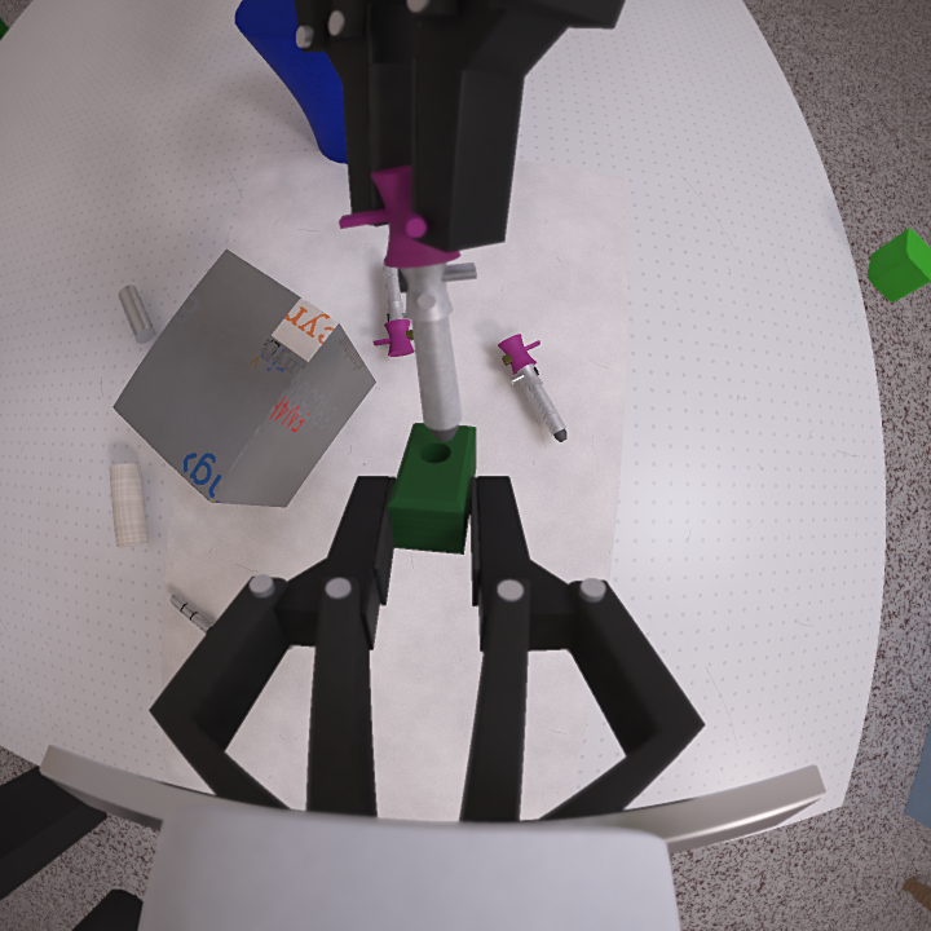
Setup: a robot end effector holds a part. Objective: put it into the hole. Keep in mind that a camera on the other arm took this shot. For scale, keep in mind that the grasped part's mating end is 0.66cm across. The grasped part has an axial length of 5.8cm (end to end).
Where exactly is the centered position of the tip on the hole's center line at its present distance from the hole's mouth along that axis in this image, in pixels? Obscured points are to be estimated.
[434, 431]
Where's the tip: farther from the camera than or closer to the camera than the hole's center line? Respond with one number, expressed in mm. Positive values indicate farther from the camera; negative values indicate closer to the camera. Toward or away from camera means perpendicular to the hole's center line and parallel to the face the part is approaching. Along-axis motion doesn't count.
-2.0
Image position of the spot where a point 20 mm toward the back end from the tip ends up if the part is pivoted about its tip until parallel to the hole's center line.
[442, 358]
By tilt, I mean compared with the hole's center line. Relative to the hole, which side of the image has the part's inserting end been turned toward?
Right
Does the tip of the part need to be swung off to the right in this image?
No.
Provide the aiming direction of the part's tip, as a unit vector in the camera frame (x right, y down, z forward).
[0.08, 0.75, 0.66]
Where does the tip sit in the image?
[445, 436]
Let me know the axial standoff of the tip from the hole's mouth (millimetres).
6.4
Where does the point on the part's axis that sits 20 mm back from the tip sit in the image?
[435, 359]
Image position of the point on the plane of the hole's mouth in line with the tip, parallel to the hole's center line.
[446, 457]
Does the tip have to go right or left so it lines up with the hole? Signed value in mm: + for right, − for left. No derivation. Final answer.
-2.5
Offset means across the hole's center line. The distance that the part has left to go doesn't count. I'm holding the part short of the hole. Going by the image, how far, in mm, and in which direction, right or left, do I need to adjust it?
2.5 mm, left
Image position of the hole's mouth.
[435, 452]
